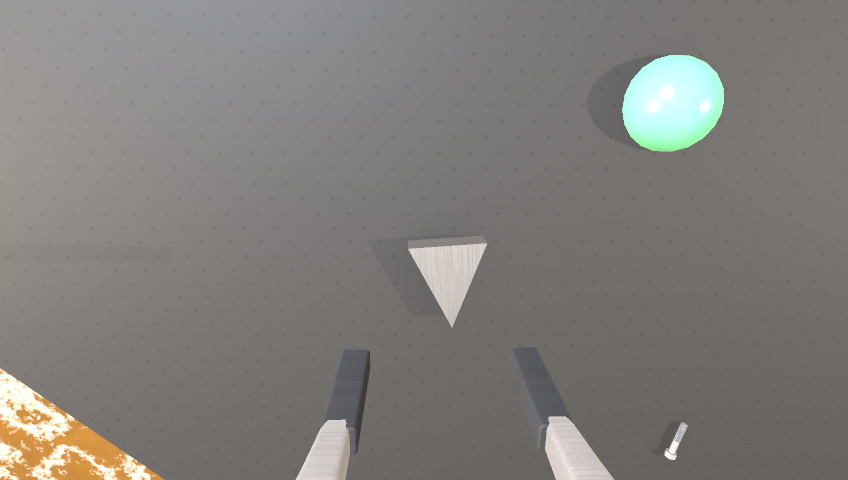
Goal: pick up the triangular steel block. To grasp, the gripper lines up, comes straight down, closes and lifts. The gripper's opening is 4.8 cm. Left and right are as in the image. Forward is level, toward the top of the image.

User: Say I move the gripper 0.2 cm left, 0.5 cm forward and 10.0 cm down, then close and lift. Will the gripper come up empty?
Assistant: Yes

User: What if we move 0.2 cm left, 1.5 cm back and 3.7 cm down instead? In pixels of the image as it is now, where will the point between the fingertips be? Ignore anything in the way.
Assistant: (429, 344)

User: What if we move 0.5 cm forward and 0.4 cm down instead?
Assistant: (439, 341)

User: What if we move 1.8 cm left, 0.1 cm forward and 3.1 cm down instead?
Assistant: (390, 316)

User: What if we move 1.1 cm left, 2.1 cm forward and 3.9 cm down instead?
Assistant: (408, 262)

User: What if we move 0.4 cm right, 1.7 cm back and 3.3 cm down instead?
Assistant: (443, 352)

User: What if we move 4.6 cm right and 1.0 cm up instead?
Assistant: (580, 373)

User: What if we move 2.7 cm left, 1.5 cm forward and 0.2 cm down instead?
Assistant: (359, 317)

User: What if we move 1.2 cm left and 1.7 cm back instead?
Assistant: (404, 400)
